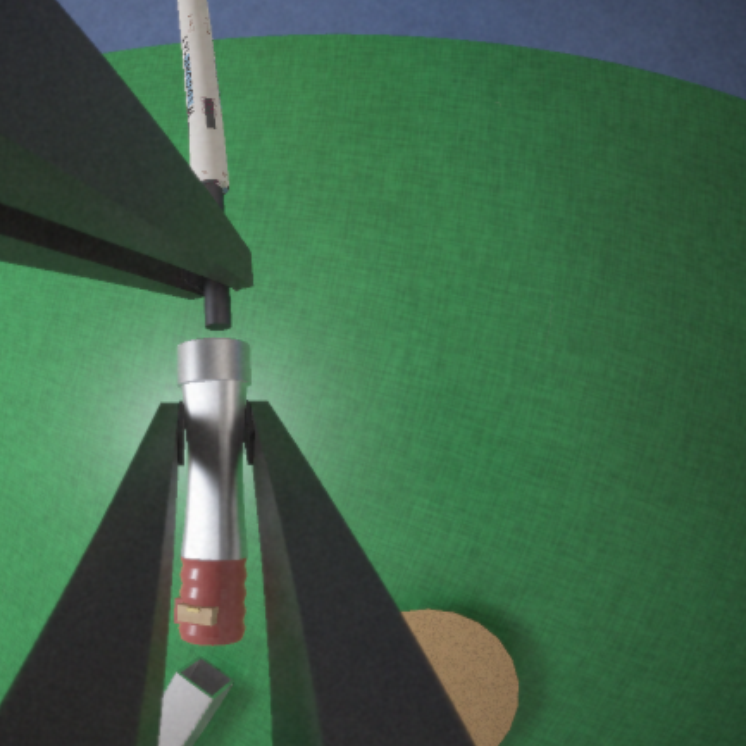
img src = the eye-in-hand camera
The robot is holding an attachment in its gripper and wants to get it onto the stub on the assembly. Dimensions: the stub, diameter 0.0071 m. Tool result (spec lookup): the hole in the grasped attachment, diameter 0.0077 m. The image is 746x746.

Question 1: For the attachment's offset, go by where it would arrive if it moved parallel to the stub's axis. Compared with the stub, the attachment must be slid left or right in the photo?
Right

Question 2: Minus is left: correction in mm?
1.5 mm

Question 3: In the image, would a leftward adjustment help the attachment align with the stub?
No
